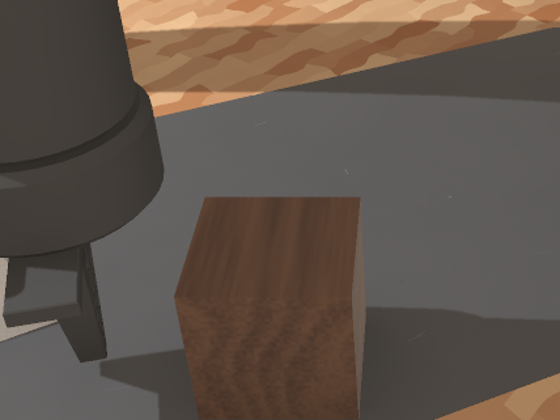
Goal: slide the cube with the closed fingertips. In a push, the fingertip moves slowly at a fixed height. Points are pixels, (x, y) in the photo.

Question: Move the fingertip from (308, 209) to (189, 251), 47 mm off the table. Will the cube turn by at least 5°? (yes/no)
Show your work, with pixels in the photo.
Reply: In the photo, it goes mostly left.
The center of mass is at (280, 306). Projected to the push's height, it's at (276, 273).
The push's line passes above the center of mass.
Pushing left, above the center of mass, turns it counterclockwise.
Answer: yes
